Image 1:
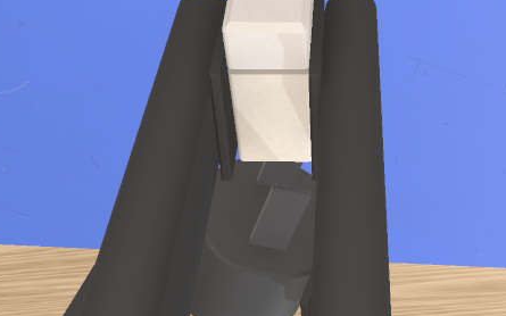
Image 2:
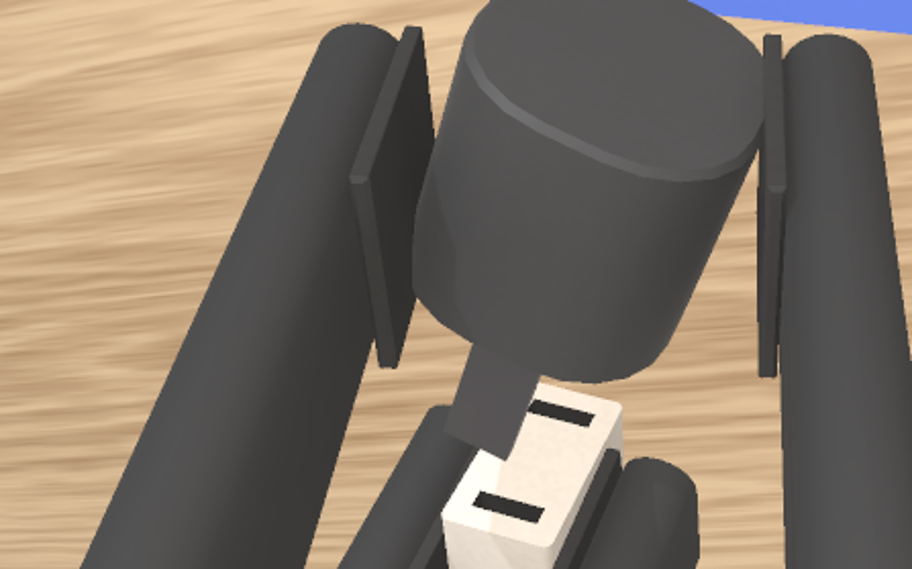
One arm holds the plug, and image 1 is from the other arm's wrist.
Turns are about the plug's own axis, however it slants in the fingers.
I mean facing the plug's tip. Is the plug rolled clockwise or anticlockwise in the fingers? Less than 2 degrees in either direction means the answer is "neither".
Anticlockwise

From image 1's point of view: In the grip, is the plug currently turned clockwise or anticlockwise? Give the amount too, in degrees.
17 degrees anticlockwise

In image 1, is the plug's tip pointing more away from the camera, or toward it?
Toward

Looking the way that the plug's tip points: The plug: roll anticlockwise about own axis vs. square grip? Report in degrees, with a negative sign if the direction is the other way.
-17

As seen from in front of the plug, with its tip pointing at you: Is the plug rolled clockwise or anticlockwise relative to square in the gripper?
Anticlockwise
